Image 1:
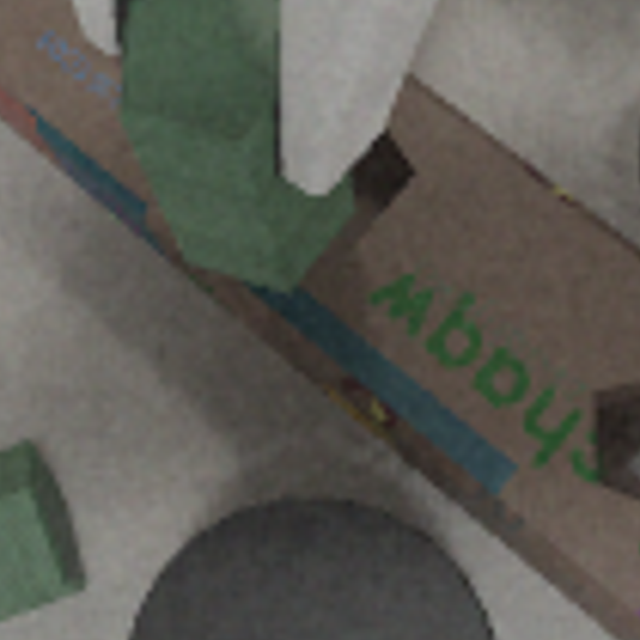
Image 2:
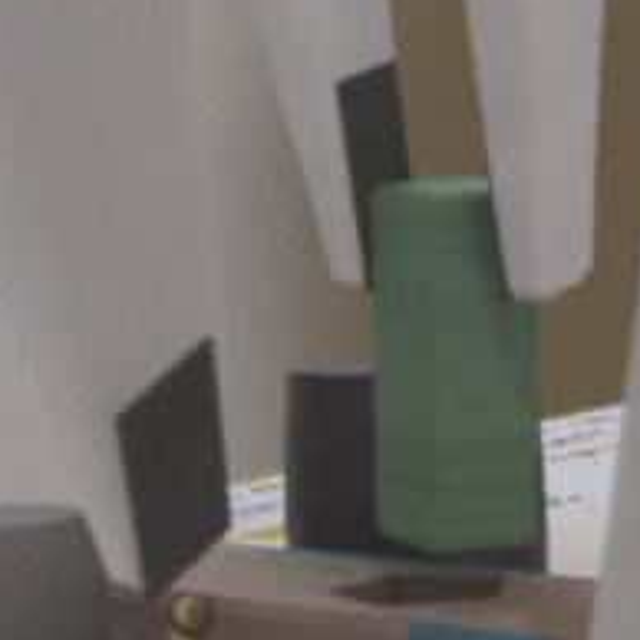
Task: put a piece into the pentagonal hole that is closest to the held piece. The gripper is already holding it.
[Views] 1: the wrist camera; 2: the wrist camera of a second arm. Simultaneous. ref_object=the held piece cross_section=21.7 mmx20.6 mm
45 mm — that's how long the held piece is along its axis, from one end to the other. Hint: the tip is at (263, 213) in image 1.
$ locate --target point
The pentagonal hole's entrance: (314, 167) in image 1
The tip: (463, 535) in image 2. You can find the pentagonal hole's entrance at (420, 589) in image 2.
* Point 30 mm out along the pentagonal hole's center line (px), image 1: (298, 92)
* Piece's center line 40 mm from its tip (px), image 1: (219, 72)
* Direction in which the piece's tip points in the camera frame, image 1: [0.13, 0.40, 0.91]
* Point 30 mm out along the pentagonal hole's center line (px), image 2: (411, 353)
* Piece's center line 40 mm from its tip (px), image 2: (463, 224)
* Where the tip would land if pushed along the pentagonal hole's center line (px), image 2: (464, 577)
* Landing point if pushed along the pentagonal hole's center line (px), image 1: (267, 224)
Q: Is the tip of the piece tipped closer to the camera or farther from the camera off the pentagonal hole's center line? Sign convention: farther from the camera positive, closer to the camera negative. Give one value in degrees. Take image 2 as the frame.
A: 6.6
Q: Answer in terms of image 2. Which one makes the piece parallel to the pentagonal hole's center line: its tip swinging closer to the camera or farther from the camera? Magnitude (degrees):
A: Closer, 6.6°
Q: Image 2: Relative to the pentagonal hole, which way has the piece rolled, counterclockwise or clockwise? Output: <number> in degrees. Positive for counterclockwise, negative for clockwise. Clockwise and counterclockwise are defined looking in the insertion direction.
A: 3.1
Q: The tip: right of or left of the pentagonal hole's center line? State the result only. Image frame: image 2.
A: Right
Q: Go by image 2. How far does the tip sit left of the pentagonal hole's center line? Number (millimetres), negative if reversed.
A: -6
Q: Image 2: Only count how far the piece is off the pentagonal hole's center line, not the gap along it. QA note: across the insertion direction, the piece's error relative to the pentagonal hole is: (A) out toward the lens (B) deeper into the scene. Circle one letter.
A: B
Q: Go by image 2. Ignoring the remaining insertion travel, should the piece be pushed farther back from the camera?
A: No.
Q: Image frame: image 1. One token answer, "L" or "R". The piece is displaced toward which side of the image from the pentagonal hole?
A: L
